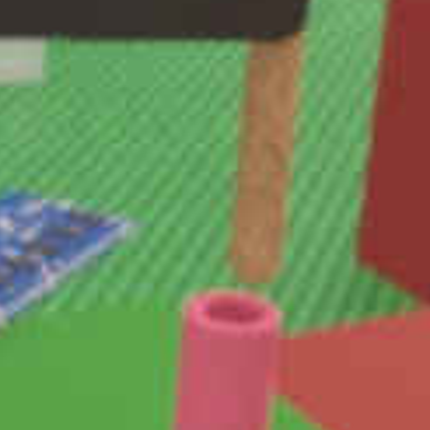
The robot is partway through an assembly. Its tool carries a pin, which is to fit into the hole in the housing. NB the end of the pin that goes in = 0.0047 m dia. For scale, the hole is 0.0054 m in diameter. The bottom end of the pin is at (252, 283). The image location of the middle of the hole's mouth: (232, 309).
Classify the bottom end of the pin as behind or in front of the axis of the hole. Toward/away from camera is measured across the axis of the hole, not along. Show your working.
Bottom at (252, 283), hole at (232, 309)
Gap along the axis ≈ 4.5 mm
Pushed straight in, it lands at (248, 328)
Its miss has a component of 17.6 px toward the viewer
Scale that way ≈ 4.55 px/mm
Offset = 17.6 / 4.55 = 3.9 mm
Answer: in front
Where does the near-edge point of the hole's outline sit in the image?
(230, 321)
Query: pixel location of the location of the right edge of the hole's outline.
(261, 312)
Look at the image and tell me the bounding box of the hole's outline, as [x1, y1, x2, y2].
[203, 297, 261, 321]
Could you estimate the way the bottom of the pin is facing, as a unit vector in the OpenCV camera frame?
[-0.06, 0.92, 0.38]
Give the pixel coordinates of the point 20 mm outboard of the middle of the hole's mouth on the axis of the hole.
(252, 103)
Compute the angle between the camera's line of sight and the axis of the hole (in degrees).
66
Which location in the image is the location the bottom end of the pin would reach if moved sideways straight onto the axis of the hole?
(236, 264)
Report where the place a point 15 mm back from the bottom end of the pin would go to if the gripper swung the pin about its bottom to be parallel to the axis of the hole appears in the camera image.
(269, 124)
